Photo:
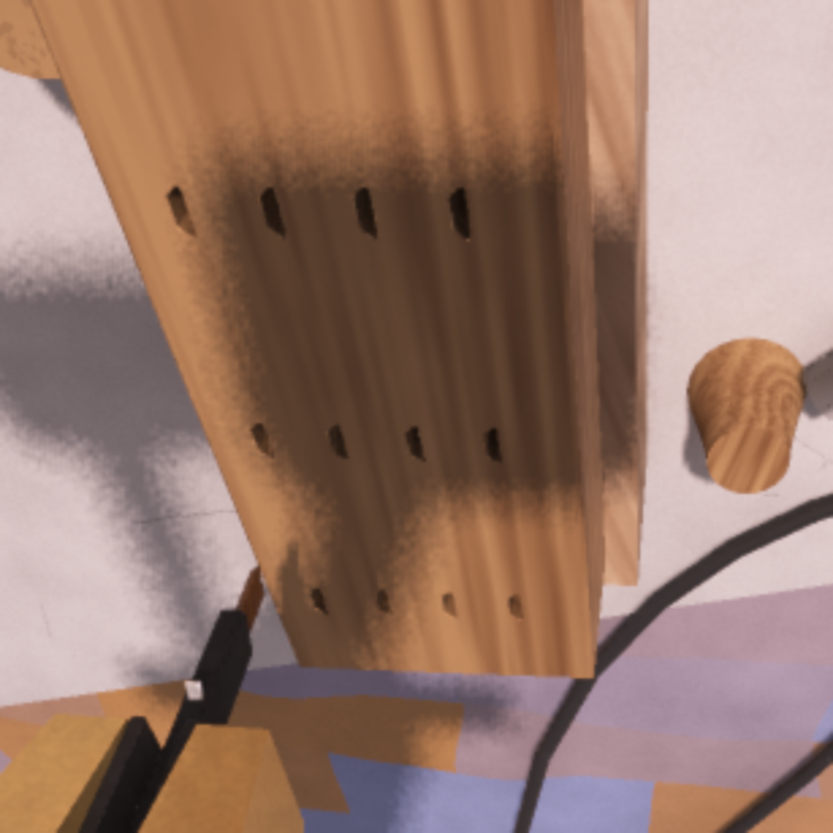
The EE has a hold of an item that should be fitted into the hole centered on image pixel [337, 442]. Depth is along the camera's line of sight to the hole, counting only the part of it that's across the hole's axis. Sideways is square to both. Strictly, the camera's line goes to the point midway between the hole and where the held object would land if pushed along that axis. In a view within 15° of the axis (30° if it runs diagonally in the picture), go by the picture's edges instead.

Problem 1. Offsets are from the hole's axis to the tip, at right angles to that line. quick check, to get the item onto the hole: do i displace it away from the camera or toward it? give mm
toward the camera, 7.1 mm
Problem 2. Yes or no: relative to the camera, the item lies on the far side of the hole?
Yes
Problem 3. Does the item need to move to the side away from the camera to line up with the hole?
No
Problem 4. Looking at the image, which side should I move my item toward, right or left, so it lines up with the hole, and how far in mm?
Right, 2.9 mm
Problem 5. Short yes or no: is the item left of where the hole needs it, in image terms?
Yes
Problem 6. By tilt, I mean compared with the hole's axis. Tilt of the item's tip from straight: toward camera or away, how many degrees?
Away, 6°
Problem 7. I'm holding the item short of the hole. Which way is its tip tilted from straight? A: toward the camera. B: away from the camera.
B
